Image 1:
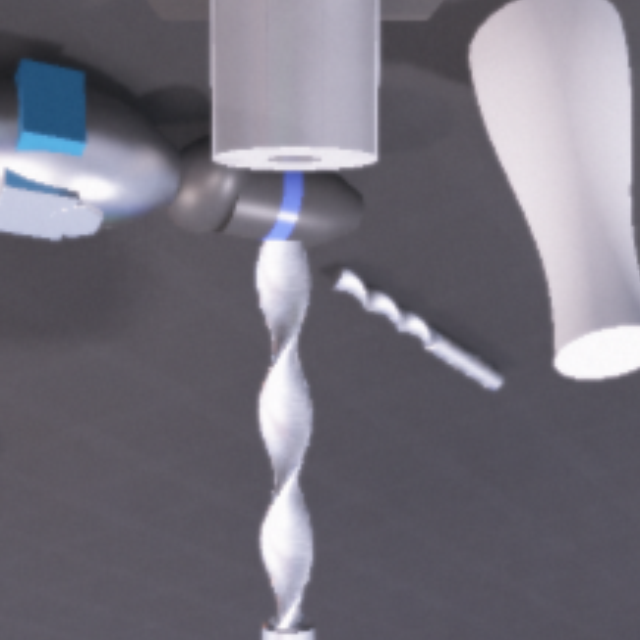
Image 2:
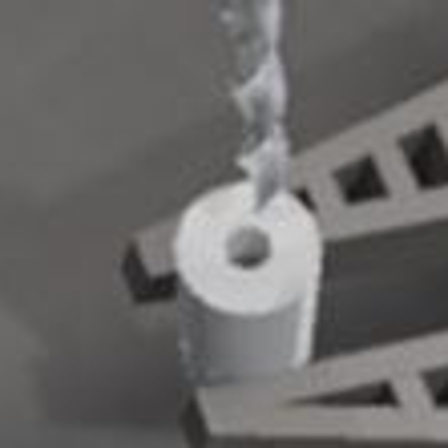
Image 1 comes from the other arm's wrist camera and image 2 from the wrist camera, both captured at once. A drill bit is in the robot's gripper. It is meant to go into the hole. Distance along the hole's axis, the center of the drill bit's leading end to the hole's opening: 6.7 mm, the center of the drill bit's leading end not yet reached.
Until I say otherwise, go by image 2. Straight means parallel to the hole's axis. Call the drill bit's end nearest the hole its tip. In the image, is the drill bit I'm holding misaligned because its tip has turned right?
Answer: Yes
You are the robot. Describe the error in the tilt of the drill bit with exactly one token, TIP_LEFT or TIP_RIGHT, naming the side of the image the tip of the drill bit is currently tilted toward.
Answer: TIP_RIGHT
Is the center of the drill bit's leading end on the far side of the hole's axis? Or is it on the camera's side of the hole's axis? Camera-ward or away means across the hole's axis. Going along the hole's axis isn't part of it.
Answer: Far side
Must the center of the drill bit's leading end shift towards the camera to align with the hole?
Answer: Yes
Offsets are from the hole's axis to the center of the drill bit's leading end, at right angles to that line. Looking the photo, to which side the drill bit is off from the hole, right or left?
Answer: Right
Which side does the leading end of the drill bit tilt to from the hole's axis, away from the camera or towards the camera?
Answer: Away
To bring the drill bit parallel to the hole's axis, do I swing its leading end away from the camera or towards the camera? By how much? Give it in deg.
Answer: Towards, 2 degrees
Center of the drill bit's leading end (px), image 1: [283, 241]
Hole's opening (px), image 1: [294, 159]
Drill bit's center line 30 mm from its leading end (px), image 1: [288, 600]
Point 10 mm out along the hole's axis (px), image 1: [294, 283]
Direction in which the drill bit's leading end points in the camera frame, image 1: [-0.01, -0.98, -0.19]
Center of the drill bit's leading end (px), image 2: [265, 197]
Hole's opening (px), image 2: [248, 247]
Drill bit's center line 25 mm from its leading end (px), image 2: [252, 43]
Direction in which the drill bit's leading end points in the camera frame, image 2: [0.05, 0.29, 0.96]
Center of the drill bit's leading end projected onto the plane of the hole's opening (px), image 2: [263, 233]
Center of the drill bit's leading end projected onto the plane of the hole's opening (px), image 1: [283, 156]
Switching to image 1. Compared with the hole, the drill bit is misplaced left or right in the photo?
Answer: Left
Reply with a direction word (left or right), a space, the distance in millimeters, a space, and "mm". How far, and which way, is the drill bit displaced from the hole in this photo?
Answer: left 1 mm
